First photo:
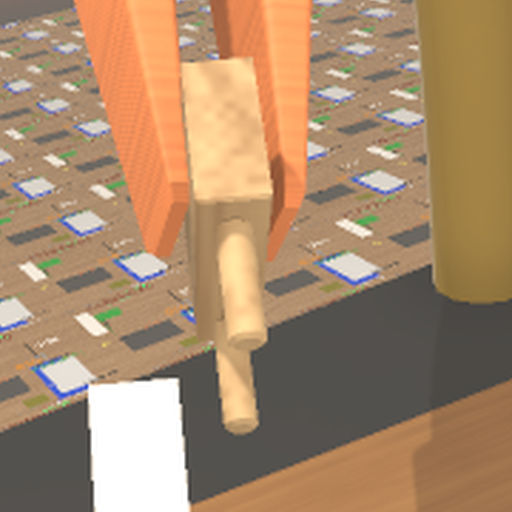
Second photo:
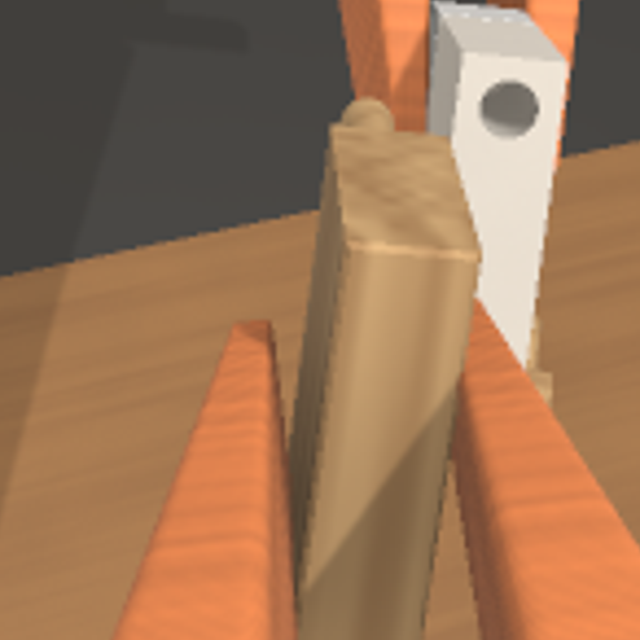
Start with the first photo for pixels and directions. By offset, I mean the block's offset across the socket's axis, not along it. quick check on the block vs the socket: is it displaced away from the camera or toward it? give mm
away from the camera, 1.2 mm
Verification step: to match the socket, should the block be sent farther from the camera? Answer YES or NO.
NO
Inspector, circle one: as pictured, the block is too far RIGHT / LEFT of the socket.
Right
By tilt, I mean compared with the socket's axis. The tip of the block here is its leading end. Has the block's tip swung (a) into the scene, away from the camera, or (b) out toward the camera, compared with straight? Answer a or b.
b
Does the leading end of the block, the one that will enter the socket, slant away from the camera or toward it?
toward
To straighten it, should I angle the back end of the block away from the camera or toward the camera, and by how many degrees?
Toward the camera, 7 degrees
